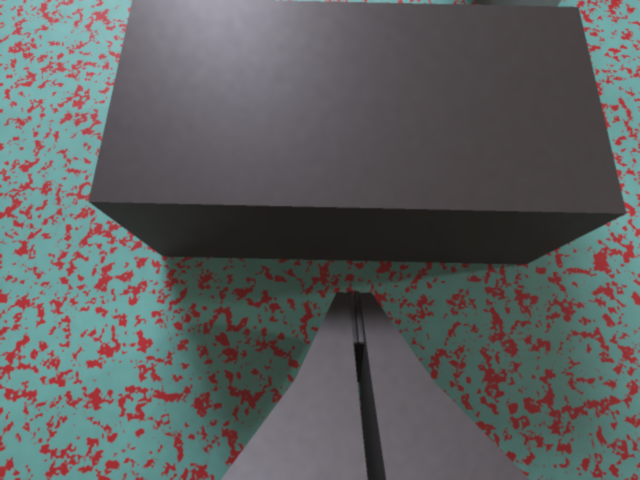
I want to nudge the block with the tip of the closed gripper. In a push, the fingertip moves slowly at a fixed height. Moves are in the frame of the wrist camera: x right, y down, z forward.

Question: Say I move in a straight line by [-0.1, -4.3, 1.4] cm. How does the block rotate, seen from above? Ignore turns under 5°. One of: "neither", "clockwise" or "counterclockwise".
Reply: neither

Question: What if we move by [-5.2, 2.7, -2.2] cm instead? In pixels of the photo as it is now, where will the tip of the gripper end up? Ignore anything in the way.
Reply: [140, 441]
